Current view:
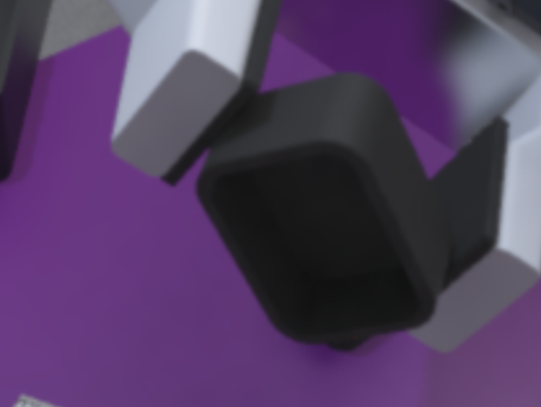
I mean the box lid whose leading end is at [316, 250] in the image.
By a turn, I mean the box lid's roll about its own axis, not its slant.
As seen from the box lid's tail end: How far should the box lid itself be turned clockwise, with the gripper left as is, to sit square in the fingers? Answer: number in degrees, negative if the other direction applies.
30

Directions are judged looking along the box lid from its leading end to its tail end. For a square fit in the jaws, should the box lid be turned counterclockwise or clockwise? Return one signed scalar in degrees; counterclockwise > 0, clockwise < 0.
30

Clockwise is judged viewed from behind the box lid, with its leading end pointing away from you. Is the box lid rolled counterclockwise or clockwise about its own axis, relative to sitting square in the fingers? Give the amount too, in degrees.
counterclockwise, 30 deg
